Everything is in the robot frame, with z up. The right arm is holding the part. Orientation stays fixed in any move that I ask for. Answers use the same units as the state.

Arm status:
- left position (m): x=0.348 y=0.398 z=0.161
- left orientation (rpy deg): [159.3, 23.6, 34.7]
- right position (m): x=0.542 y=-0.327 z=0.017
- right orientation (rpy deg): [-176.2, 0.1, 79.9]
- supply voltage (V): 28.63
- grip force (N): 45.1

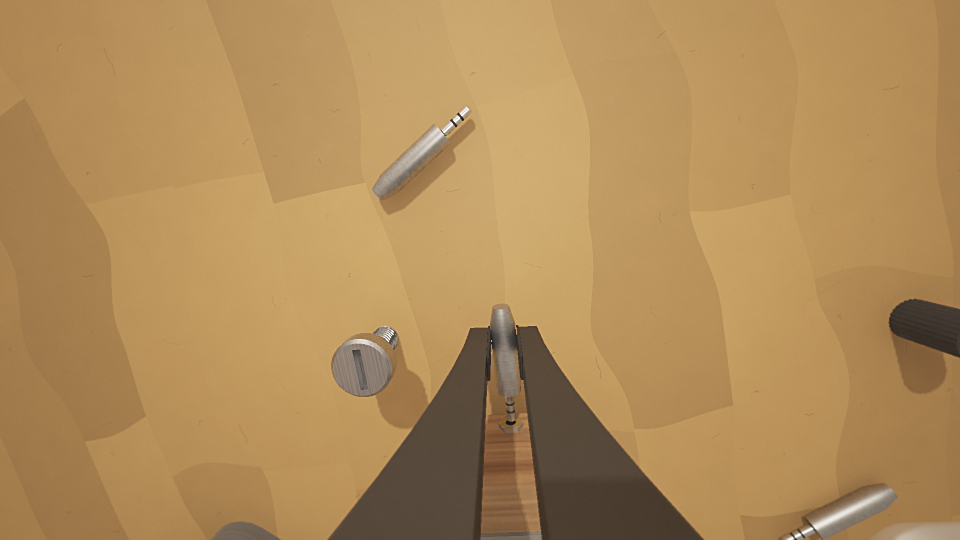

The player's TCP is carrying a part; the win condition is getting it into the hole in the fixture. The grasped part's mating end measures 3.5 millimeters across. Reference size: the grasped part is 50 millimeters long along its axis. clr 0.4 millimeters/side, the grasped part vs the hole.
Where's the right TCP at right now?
x=0.542 y=-0.327 z=0.017

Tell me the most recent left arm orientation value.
[159.3, 23.6, 34.7]
